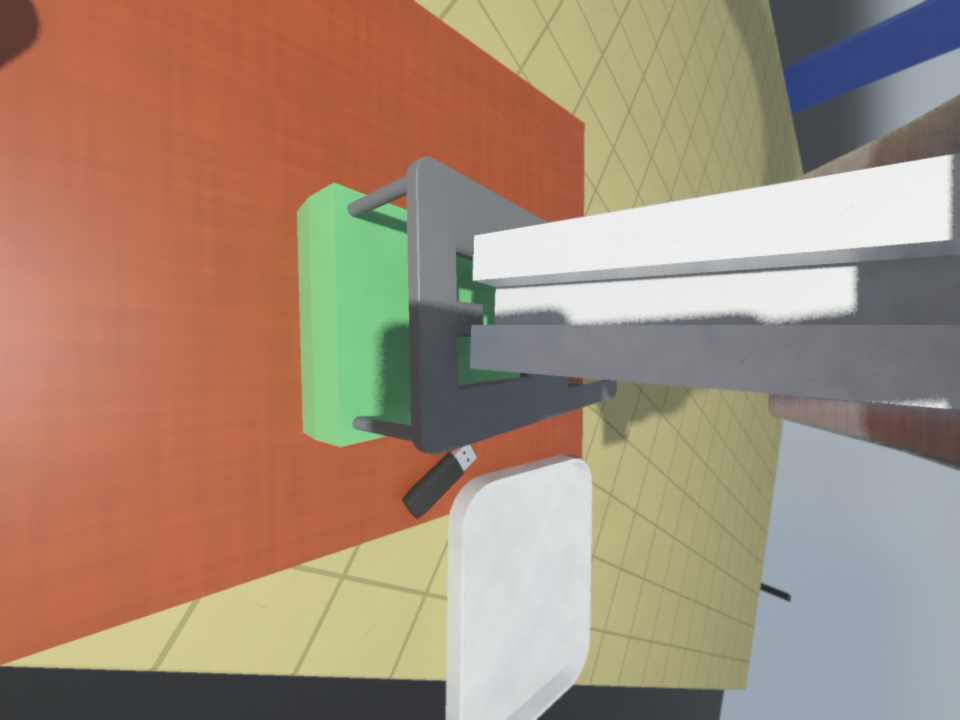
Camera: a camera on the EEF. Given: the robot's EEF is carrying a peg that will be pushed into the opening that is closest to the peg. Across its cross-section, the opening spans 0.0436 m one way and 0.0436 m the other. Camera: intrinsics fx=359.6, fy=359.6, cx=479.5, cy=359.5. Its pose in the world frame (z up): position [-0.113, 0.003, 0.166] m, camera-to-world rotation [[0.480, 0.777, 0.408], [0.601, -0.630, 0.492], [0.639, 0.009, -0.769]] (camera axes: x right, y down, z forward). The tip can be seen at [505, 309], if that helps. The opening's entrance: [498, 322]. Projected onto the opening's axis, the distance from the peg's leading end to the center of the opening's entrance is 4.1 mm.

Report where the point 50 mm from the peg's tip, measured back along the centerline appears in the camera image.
[658, 304]
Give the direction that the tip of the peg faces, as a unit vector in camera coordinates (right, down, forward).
[-0.83, -0.05, 0.56]
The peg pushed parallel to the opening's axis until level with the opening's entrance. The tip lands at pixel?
[496, 310]
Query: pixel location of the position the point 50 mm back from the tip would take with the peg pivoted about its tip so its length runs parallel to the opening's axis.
[655, 293]
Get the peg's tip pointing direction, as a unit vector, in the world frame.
[-0.21, -0.19, -0.96]
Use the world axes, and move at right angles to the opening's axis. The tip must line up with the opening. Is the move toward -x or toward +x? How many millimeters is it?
+x, 4.3 mm
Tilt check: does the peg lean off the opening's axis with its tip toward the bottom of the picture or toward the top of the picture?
up
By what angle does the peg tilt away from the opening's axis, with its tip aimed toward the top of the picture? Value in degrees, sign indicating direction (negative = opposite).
4
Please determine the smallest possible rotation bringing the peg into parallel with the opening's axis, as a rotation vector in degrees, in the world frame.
[2, -5, 1]
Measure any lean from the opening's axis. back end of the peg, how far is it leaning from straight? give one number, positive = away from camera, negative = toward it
+4°
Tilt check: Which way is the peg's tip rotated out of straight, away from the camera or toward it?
The tip is rotated 4° toward the camera.
